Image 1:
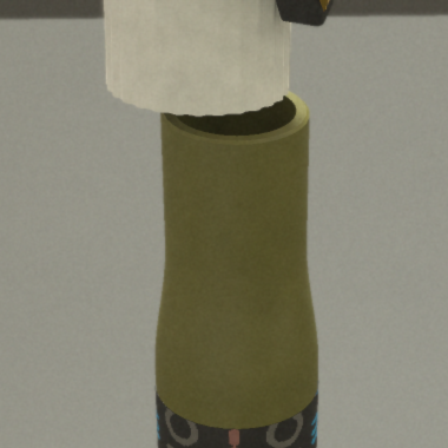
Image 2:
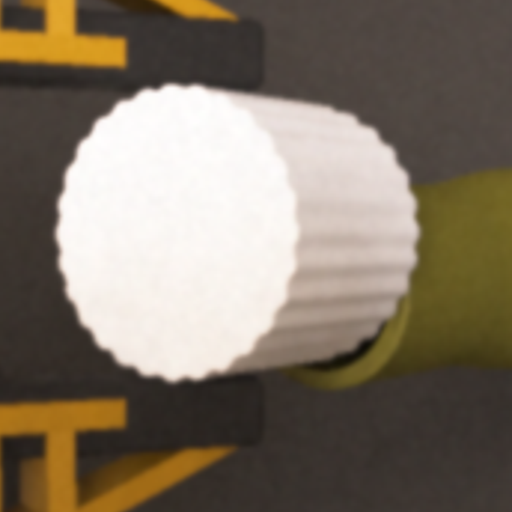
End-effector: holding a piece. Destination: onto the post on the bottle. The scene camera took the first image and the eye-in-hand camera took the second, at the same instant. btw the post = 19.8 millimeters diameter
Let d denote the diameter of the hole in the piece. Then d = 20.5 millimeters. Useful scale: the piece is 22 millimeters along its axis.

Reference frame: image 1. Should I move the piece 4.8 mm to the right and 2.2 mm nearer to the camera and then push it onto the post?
No. Swing the piece's tail end 5.4° nearer to the camera, pivoting on its leading end. Then make that move, and slide it straight on.
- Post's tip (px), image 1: [235, 109]
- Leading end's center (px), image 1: [198, 85]
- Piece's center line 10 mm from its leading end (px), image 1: [198, 10]
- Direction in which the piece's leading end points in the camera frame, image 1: [-0.06, 0.87, 0.50]
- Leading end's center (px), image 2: [303, 232]
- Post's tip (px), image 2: [320, 287]
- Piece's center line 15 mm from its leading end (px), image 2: [214, 232]
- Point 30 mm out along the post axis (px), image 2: [103, 308]
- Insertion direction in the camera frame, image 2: [0.57, -0.03, 0.82]
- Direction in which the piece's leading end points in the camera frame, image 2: [0.49, 0.00, 0.87]
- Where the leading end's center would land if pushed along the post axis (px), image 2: [318, 232]
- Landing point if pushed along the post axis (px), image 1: [198, 102]
